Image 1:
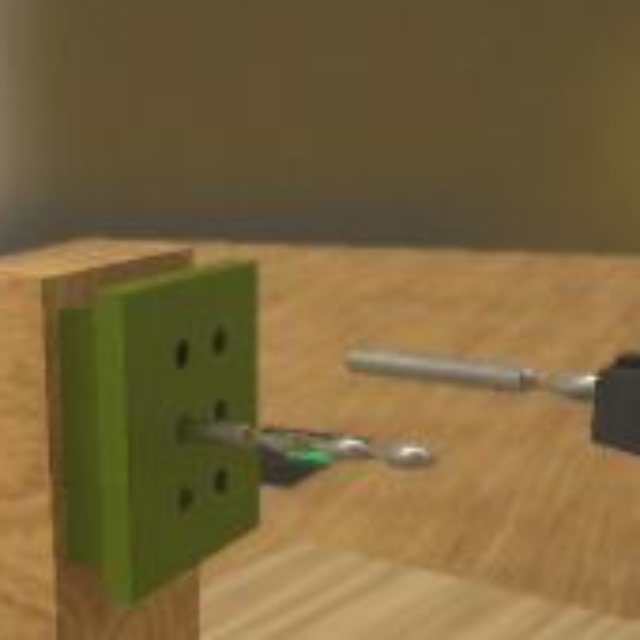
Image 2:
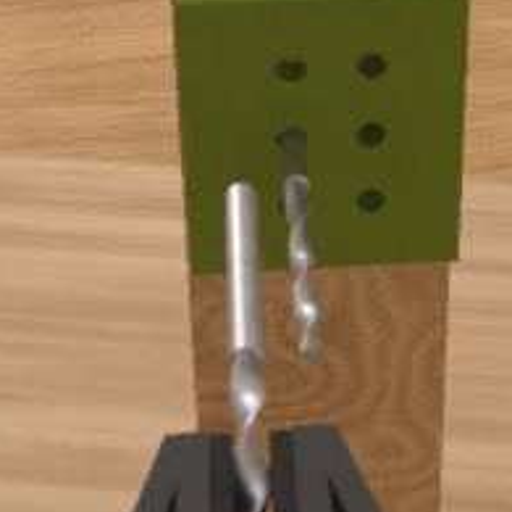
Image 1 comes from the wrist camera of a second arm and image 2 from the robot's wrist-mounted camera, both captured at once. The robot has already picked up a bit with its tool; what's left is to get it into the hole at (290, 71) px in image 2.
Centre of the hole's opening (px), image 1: (183, 354)
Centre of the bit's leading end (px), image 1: (349, 358)
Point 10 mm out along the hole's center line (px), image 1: (245, 360)
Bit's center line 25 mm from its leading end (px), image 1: (546, 382)
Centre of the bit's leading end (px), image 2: (241, 194)
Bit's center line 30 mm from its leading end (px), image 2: (250, 436)
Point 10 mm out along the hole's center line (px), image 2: (295, 115)
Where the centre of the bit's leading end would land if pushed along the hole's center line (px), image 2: (236, 52)
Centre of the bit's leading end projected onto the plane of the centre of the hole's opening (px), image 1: (156, 341)
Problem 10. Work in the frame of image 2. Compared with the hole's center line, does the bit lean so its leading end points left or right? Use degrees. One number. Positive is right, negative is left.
0
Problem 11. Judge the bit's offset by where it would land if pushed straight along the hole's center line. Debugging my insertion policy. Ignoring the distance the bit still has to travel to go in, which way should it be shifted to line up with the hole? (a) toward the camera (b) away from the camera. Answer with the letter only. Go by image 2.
b
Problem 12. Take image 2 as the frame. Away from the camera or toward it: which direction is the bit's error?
Toward the camera.
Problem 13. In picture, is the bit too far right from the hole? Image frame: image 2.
No
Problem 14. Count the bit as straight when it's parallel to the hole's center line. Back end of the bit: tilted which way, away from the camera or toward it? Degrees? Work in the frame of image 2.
Away from the camera, 2°
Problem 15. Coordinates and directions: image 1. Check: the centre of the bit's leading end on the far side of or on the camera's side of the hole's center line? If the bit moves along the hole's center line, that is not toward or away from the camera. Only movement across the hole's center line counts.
Camera's side
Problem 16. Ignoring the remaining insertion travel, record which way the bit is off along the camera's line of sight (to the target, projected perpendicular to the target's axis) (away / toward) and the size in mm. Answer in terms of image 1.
Toward, 7.5 mm
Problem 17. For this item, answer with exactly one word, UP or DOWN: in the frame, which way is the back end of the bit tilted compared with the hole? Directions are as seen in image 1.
DOWN
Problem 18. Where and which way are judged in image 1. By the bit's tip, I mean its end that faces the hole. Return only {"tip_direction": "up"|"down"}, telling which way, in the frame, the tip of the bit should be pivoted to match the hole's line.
{"tip_direction": "down"}
